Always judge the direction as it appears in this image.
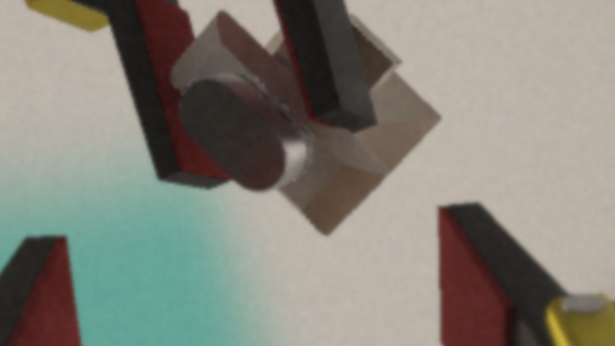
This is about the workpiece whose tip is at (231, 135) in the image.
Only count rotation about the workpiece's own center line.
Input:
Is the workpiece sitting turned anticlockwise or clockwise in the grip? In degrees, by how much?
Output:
25.1 deg anticlockwise
